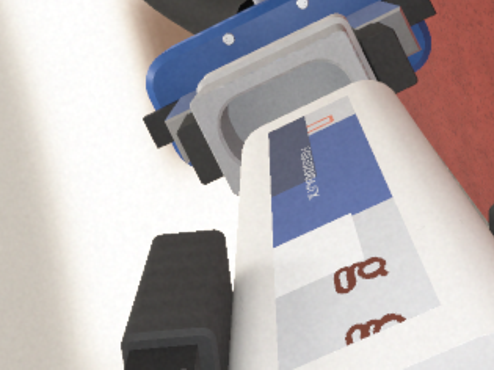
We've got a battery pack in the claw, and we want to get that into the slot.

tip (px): (324, 141)
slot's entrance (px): (288, 115)
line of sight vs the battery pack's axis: 24 deg
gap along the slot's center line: 33 mm
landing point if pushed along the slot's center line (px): (322, 100)
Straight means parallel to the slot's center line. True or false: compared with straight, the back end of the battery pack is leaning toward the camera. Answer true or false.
false
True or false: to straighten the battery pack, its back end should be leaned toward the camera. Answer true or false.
true
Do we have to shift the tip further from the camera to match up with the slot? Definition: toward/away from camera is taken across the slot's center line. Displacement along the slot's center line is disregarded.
yes
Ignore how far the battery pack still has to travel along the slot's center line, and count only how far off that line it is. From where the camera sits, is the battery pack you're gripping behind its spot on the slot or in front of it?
In front
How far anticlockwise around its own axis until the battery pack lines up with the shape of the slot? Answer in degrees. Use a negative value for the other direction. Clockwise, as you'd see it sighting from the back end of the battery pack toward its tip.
0
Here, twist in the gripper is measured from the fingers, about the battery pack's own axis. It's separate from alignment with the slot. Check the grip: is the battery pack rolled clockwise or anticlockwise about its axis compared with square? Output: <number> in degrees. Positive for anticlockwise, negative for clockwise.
21
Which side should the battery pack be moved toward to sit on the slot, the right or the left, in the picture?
left
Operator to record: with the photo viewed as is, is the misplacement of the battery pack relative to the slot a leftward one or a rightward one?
Rightward
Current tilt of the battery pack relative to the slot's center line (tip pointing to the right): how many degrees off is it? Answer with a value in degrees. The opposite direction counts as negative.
-6
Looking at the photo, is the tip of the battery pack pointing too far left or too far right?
It's pointing too far left.
